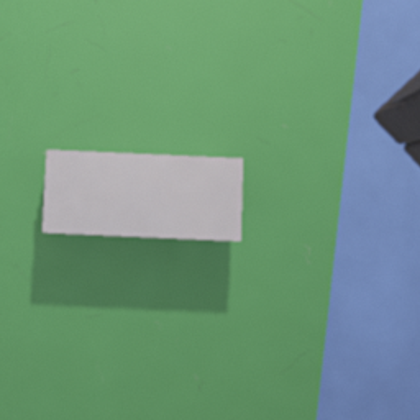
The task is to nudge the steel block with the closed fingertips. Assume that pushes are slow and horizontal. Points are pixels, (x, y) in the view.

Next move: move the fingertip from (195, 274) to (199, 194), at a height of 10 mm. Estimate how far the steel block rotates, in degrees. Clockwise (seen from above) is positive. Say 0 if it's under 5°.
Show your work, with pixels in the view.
In the view, it goes mostly up.
The center of mass is at (141, 196).
The push's line passes right of the center of mass.
Pushing up, right of the center of mass, turns it counterclockwise.
Answer: -30
